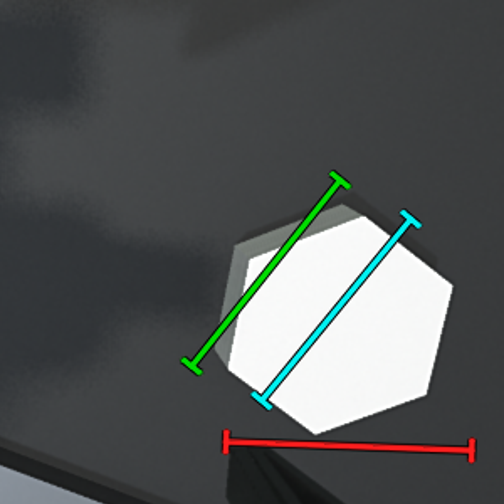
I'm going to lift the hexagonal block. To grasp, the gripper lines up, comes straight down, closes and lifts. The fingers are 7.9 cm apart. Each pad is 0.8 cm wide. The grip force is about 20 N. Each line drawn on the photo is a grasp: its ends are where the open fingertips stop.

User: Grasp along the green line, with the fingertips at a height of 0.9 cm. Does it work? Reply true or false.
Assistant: false
